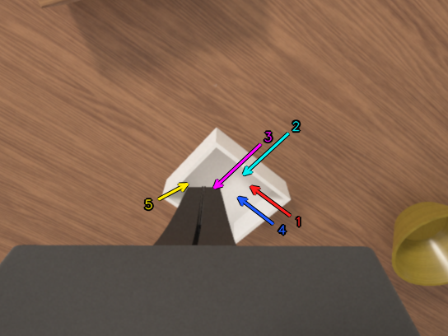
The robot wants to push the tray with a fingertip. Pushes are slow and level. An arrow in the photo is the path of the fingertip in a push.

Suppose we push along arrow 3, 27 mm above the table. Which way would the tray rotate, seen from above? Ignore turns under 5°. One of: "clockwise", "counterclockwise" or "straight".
counterclockwise
